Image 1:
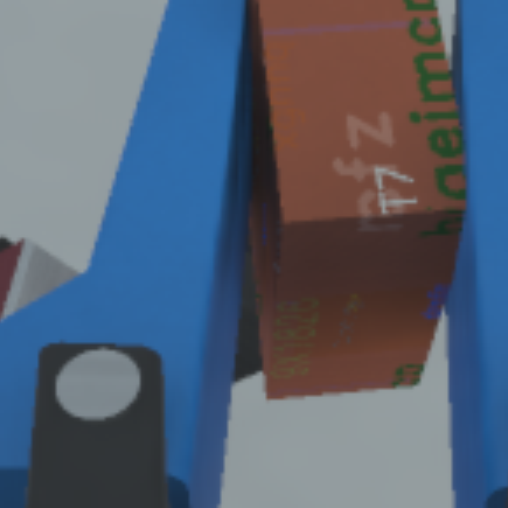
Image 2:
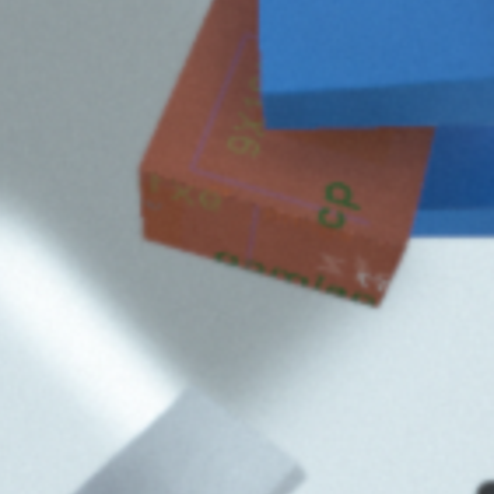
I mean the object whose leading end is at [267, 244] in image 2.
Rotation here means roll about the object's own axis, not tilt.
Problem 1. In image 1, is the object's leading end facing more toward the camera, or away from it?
Away
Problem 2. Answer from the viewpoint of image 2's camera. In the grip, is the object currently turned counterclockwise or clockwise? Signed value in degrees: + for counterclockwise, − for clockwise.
-9
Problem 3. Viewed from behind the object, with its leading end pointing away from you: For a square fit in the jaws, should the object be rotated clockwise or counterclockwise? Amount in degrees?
Clockwise, 9°
